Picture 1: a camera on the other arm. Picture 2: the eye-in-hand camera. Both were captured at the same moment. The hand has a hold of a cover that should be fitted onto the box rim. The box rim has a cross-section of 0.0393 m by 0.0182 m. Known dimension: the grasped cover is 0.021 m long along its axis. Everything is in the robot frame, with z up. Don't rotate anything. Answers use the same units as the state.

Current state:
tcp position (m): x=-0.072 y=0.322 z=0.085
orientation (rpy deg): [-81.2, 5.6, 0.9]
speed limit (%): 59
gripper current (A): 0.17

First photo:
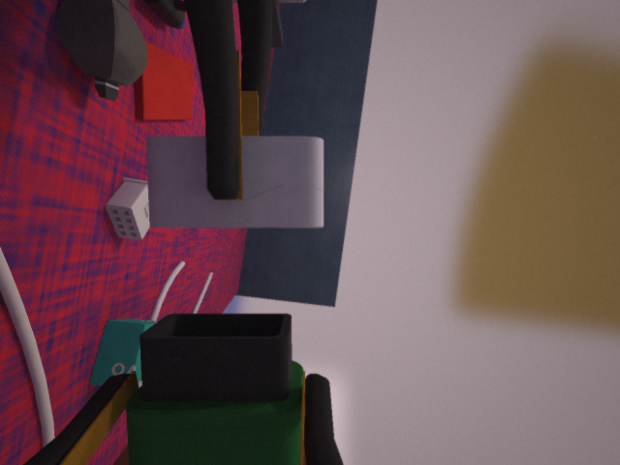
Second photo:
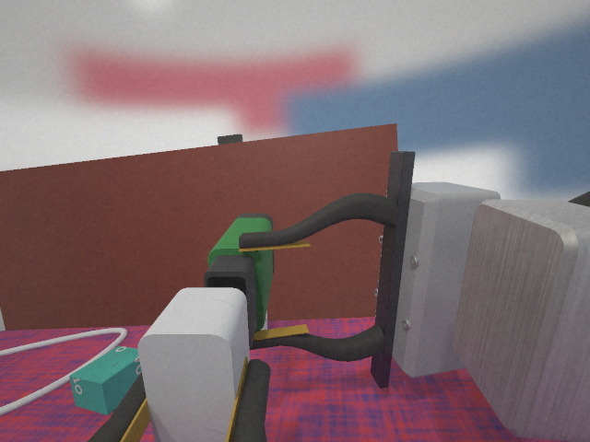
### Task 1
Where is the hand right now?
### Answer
x=-0.072 y=0.322 z=0.085
